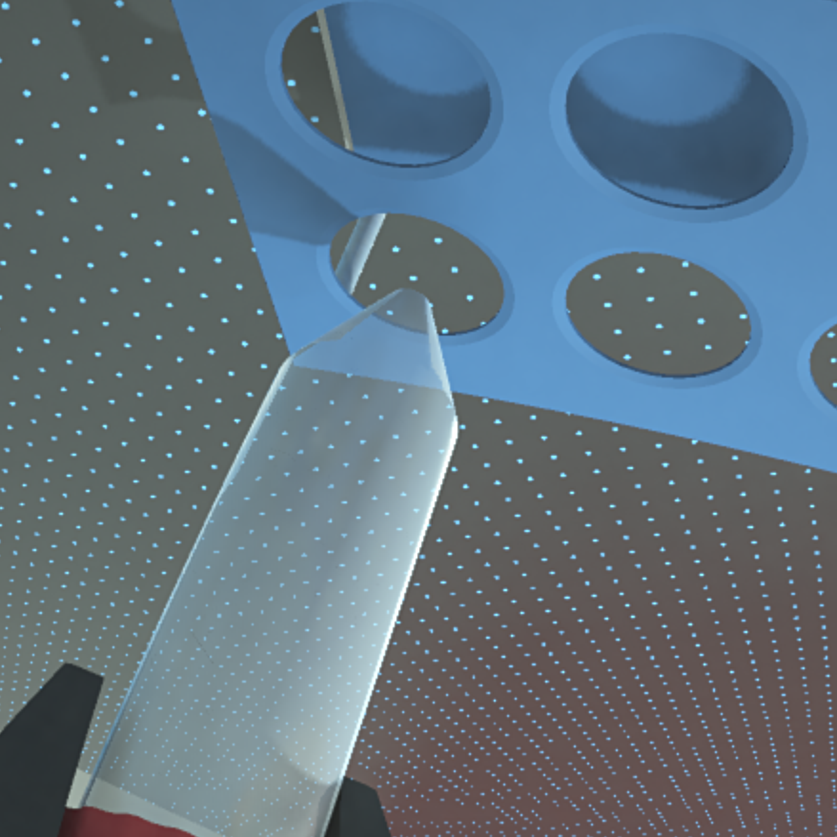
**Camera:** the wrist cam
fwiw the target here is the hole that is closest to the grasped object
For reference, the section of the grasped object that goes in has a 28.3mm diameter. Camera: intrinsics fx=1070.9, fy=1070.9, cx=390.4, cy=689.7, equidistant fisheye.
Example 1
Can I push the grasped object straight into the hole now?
No. Tilt the grasped object's back end 10° away from the camera, pivoting on its tip. Move the grasped object 5.0 mm away from the camera. Then push it straight in.
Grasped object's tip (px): (409, 305)
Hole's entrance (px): (413, 281)
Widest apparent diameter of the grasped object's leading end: 43 px
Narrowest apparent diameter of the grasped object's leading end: 31 px
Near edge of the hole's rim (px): (435, 225)
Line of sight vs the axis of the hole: 51°
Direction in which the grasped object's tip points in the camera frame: [0.27, -0.84, 0.47]
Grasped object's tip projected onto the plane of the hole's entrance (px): (424, 265)
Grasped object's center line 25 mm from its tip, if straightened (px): (363, 426)
